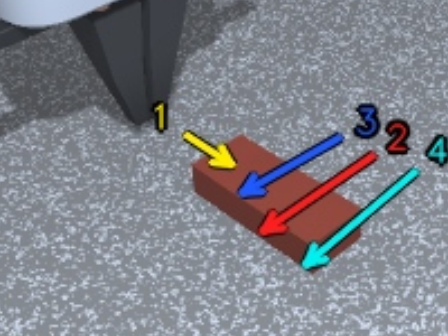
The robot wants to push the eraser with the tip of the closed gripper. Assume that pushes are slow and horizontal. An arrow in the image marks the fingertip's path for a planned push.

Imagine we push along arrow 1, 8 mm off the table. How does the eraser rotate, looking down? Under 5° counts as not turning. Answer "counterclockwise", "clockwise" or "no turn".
no turn
